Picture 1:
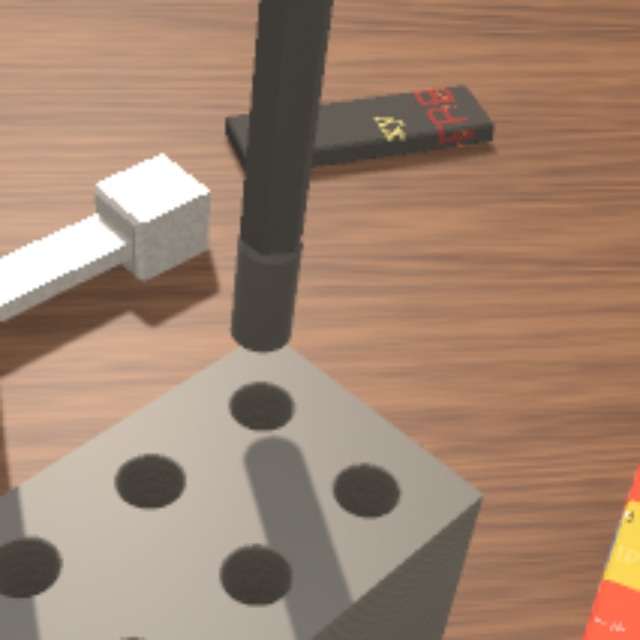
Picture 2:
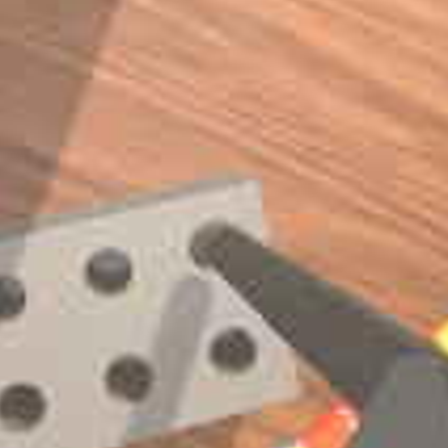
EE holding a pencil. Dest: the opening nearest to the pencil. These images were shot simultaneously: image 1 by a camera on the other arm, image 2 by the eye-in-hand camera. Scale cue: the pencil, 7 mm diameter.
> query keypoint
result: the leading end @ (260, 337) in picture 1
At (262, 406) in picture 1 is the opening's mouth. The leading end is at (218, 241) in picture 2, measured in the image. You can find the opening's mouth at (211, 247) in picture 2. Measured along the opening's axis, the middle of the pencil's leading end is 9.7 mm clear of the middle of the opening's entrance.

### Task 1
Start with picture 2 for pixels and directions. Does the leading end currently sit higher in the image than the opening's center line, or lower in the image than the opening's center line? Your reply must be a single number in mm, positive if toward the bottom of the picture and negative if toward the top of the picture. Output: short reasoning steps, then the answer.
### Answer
Leading end at (218, 241), opening at (211, 247)
Gap along the axis ≈ 9.7 mm
Pushed straight in, it lands at (214, 236)
Its miss has a component of 11.5 px toward the top of the picture
Scale that way ≈ 6.09 px/mm
Offset = 11.5 / 6.09 = 1.9 mm
Final answer: -1.9
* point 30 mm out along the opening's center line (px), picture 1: (274, 208)
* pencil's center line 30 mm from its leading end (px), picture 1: (284, 113)
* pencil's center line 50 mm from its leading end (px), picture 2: (266, 278)
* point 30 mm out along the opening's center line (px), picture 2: (224, 268)
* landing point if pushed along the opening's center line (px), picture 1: (256, 395)
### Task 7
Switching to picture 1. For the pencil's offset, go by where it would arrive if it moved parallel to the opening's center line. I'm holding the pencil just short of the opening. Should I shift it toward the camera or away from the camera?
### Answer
I should shift it toward the camera.
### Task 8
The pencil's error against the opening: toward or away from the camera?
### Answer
Away
